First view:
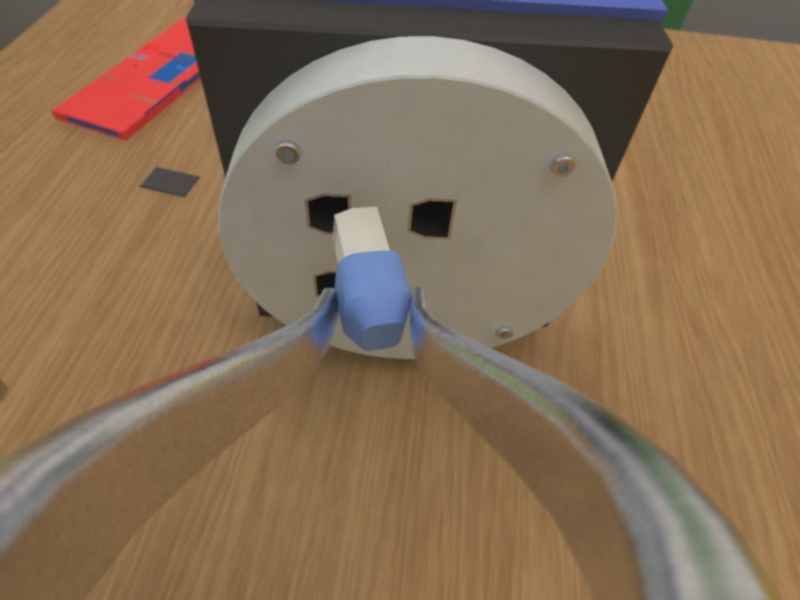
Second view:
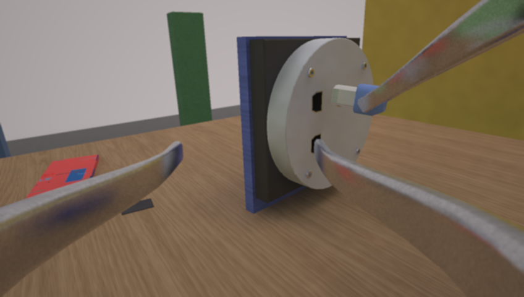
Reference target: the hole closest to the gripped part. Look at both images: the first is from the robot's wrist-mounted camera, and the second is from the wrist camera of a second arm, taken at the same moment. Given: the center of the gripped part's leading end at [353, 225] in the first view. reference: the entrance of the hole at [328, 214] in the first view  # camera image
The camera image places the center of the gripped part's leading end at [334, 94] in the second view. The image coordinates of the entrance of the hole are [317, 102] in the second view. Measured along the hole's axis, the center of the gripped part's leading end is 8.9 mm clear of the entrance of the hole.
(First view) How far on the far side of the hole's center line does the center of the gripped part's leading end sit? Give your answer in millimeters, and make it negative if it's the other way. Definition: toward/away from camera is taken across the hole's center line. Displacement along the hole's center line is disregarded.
-5.9
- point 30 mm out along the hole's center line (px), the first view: [317, 301]
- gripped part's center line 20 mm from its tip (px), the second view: [364, 99]
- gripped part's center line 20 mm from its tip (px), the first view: [370, 288]

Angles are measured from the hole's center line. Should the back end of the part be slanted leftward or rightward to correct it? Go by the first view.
It should be slanted leftward.

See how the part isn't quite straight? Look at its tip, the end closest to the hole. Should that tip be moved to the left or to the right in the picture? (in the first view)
Right

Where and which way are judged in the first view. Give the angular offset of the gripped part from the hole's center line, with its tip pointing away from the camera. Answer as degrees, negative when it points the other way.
-4

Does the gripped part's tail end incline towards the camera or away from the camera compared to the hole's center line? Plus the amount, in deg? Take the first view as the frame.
4 degrees away
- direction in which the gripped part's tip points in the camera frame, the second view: [-0.84, -0.24, 0.48]
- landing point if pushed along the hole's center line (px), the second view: [323, 93]

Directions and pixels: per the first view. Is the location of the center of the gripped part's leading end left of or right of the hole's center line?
right

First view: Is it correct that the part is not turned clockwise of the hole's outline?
No

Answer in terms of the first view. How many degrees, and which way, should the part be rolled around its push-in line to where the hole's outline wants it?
6° counterclockwise.
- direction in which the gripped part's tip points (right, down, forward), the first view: [-0.24, -0.82, 0.51]
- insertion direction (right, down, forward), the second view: [-0.68, -0.22, 0.70]
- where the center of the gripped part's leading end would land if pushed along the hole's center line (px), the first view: [355, 201]
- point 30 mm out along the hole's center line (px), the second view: [356, 107]

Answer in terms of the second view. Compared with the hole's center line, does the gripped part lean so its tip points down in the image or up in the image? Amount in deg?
2 degrees up

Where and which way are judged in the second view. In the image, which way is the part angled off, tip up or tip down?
Tip up

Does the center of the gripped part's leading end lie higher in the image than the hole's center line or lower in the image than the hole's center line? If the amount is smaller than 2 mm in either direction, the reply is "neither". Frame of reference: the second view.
higher

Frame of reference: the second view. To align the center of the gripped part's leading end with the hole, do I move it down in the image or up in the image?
down
